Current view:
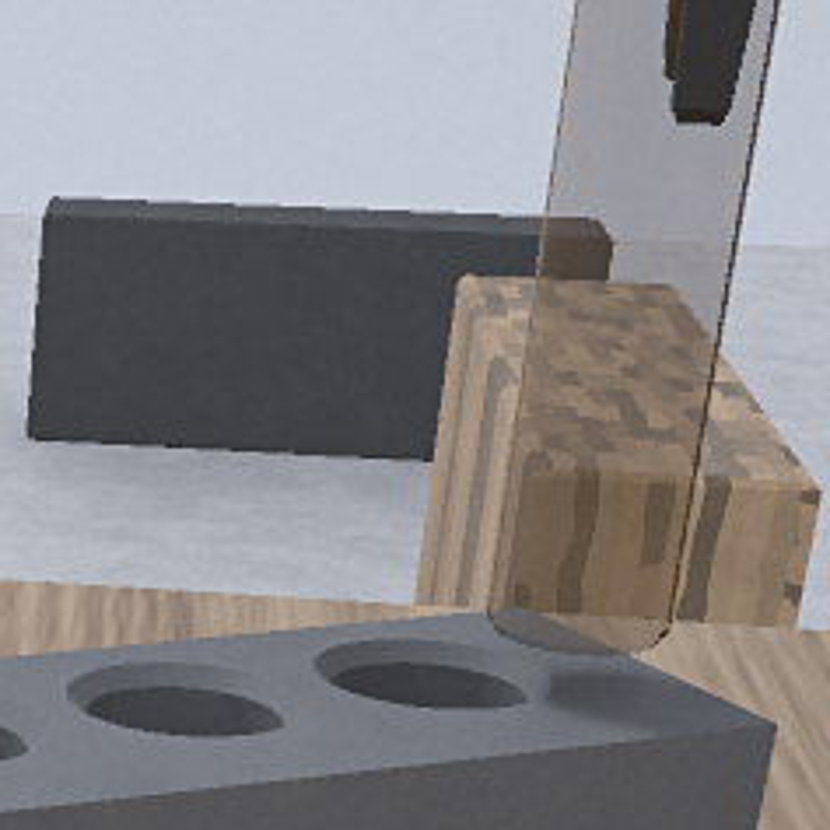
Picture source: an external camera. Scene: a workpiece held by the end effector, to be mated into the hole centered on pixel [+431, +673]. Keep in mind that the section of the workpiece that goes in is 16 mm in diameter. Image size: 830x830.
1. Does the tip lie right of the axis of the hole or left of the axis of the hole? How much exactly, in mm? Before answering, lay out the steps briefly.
Tip at (576, 631), hole at (431, 673)
Gap along the axis ≈ 5.1 mm
Pushed straight in, it lands at (567, 684)
Its miss has a component of 136.7 px right
Scale that way ≈ 11.35 px/mm
Offset = 136.7 / 11.35 = 12.0 mm
So: 12.0 mm right

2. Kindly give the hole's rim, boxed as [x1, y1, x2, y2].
[332, 644, 531, 703]

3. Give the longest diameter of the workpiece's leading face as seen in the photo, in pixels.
166

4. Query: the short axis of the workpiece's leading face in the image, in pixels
46

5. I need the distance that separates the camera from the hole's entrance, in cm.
28.6 cm

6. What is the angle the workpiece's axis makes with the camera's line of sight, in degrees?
73

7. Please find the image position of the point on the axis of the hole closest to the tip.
(438, 620)

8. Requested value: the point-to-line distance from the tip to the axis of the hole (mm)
12.1
